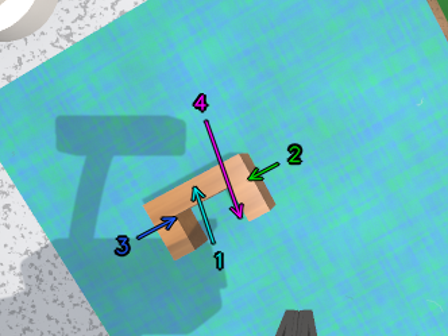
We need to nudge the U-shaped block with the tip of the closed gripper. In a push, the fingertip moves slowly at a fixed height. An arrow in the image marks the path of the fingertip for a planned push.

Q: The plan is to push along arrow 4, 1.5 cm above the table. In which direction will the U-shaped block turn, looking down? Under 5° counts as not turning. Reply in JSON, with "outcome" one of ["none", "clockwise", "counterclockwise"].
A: {"outcome": "clockwise"}
